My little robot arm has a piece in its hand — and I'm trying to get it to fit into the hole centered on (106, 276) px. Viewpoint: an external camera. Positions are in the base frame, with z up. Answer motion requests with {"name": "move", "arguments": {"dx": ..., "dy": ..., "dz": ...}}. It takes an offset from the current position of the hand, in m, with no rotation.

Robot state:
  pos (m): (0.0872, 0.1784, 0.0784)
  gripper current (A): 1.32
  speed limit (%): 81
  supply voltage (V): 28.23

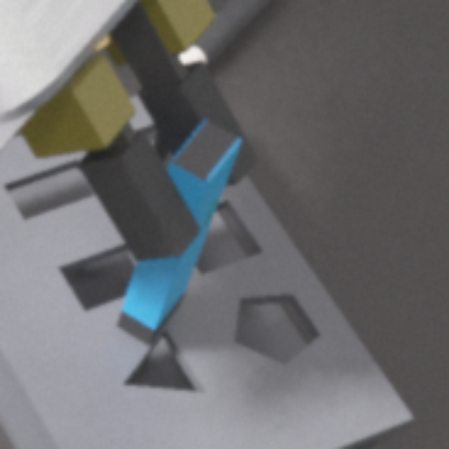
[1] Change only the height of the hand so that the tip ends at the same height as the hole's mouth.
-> {"name": "move", "arguments": {"dx": 0.0000, "dy": 0.0000, "dz": -0.0016}}
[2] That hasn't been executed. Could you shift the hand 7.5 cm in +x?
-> {"name": "move", "arguments": {"dx": 0.0750, "dy": 0.0000, "dz": 0.0000}}
